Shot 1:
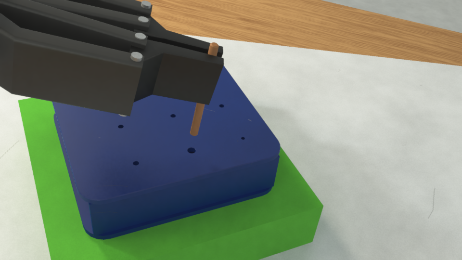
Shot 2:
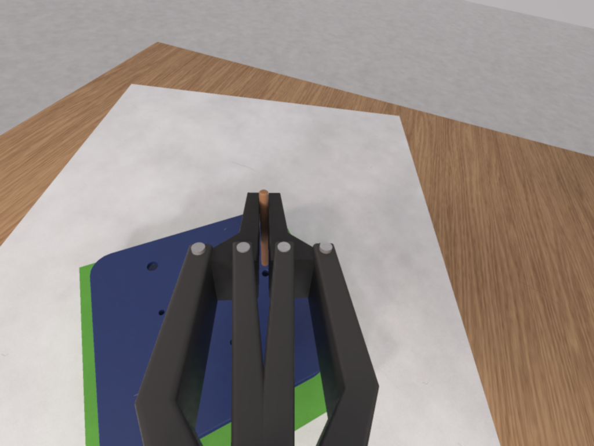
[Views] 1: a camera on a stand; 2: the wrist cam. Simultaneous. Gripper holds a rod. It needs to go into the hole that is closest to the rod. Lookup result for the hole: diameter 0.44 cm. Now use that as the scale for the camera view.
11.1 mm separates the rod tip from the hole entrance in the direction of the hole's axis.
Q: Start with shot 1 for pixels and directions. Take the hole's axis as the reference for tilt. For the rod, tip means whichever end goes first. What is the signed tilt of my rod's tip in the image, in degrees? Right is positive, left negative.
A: -8°
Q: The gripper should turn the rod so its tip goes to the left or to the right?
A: So the tip goes to the right.
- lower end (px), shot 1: (193, 134)
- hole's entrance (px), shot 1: (191, 150)
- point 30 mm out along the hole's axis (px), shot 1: (193, 105)
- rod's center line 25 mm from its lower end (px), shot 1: (202, 94)
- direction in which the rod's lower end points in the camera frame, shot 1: [-0.22, 0.75, 0.62]
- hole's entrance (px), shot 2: (265, 273)
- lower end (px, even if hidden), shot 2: (265, 263)
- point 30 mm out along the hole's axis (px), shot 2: (265, 247)
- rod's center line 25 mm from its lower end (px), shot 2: (264, 234)
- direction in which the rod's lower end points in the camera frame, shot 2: [-0.07, 0.69, 0.72]
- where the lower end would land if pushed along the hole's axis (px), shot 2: (264, 272)
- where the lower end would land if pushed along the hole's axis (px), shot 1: (192, 149)
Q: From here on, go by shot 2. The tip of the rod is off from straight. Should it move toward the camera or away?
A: away
